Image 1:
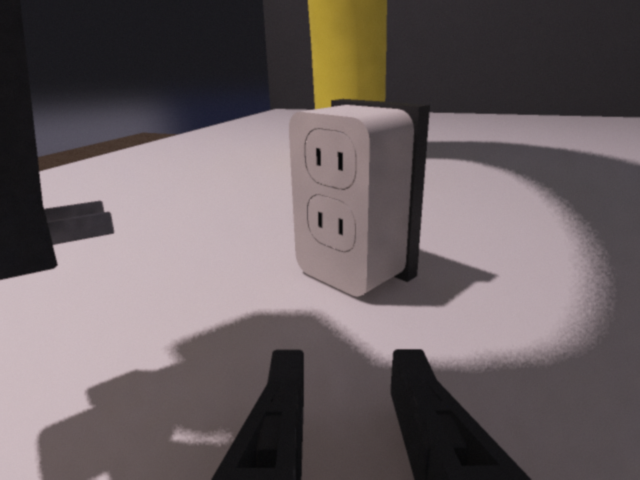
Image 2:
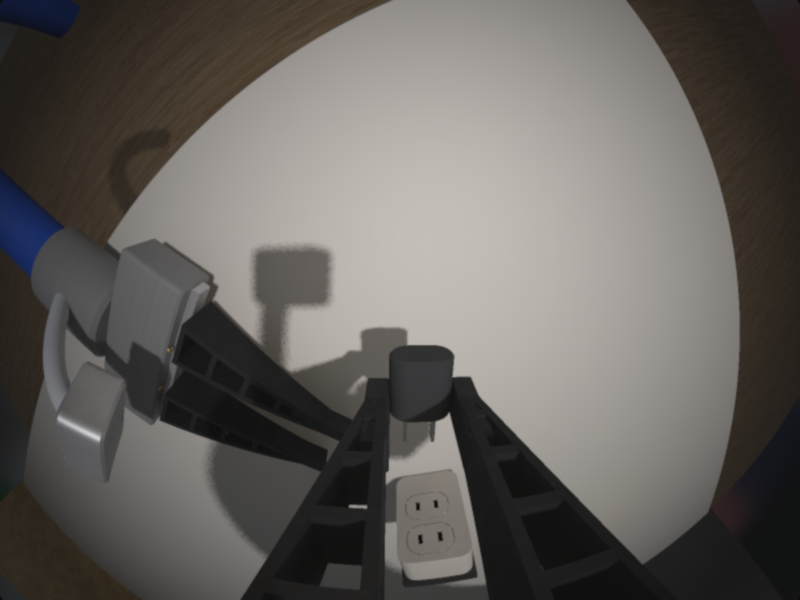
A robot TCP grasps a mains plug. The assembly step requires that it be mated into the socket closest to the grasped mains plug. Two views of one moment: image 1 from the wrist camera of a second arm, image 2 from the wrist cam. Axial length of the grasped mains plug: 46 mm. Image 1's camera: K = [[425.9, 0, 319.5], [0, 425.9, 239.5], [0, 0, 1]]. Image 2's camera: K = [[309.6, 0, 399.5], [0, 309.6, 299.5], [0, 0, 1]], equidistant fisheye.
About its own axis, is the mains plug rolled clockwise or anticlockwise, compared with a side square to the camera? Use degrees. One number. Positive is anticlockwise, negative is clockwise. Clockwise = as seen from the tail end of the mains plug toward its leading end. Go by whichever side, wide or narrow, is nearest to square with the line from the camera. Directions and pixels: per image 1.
-17
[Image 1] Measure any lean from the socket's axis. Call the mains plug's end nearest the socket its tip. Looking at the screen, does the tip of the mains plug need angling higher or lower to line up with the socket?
Higher
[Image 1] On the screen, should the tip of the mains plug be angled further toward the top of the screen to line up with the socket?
Yes
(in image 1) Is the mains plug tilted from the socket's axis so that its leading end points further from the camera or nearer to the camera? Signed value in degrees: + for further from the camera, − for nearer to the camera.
-9
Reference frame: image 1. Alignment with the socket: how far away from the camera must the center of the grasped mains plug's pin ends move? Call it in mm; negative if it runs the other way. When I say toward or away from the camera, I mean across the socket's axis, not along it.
-4.5
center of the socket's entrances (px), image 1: (329, 159)
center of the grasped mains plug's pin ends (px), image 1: (108, 216)
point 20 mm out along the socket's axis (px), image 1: (293, 168)
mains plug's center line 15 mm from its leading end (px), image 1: (49, 226)
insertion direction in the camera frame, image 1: [0.71, -0.30, 0.64]
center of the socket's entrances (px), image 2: (430, 537)
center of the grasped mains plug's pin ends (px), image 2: (418, 438)
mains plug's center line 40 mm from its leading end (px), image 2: (421, 365)
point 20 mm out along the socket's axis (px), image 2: (426, 522)
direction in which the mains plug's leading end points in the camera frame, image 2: [0.00, 0.96, 0.29]
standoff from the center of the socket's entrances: 89.0 mm
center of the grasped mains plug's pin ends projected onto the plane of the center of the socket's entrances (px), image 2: (436, 535)
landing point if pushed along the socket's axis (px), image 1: (322, 161)
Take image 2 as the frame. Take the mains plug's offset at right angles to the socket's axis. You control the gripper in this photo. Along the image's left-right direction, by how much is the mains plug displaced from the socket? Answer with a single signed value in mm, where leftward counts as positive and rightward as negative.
-4.3 mm
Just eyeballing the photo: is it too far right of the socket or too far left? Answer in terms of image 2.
It's too far right.
